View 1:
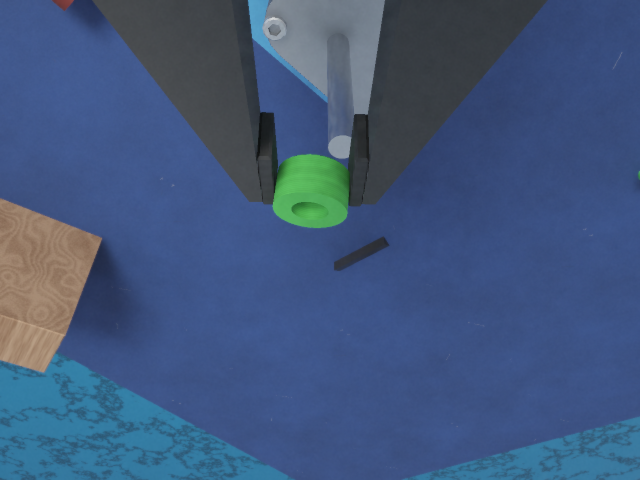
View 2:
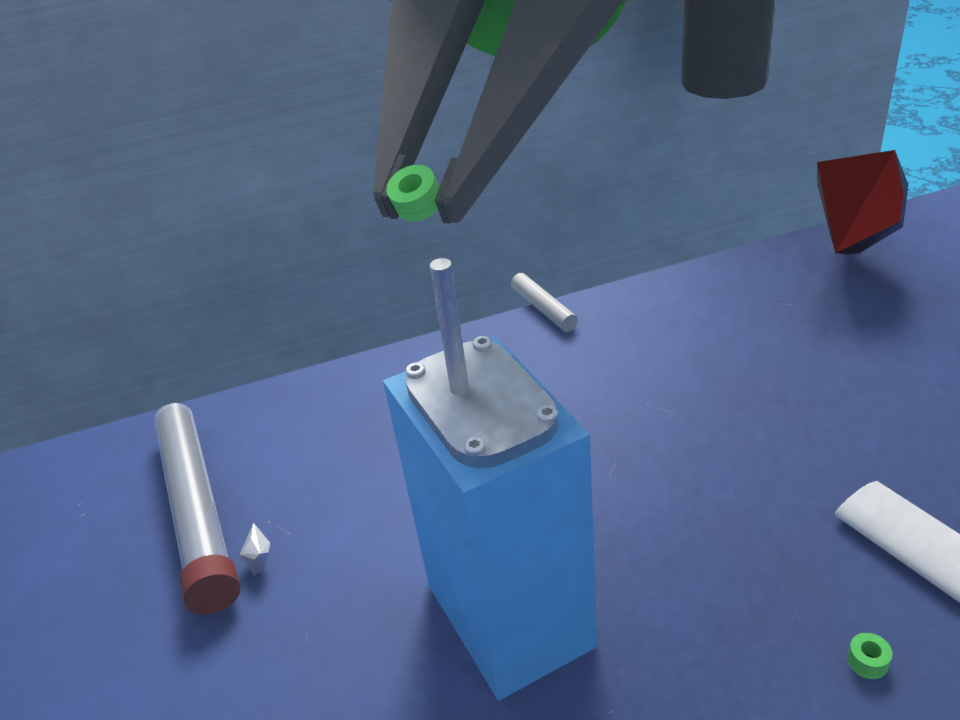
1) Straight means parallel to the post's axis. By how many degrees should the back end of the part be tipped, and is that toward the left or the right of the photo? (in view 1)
6°, toward the right.

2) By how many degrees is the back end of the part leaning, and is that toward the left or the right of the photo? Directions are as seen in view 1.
6°, toward the left.

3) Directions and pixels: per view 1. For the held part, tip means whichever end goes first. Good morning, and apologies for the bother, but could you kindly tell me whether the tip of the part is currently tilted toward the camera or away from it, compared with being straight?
Toward

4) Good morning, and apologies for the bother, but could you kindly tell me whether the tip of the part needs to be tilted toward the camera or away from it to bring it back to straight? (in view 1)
Away

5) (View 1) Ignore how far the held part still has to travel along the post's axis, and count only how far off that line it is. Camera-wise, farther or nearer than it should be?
Nearer

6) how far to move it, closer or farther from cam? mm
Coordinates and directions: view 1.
farther, 5.9 mm

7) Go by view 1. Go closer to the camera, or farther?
Farther.

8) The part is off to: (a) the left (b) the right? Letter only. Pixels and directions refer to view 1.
a
